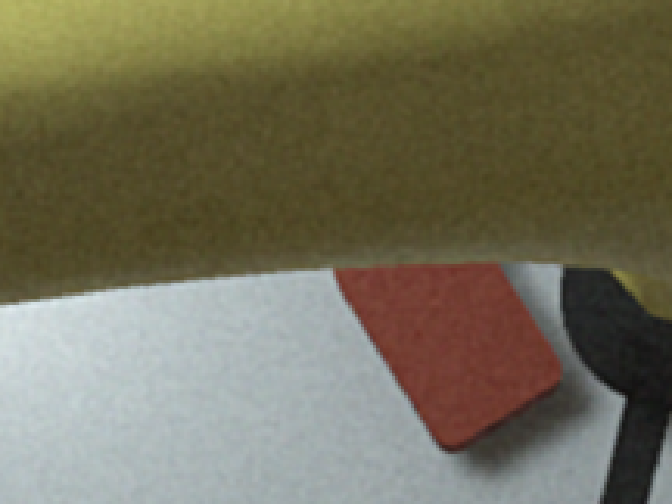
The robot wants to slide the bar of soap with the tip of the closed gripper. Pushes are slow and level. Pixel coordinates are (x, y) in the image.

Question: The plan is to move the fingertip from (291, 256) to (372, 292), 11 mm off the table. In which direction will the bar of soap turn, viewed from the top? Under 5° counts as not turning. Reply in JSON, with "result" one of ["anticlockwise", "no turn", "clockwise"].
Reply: {"result": "no turn"}

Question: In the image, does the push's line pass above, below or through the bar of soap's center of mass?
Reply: Through it
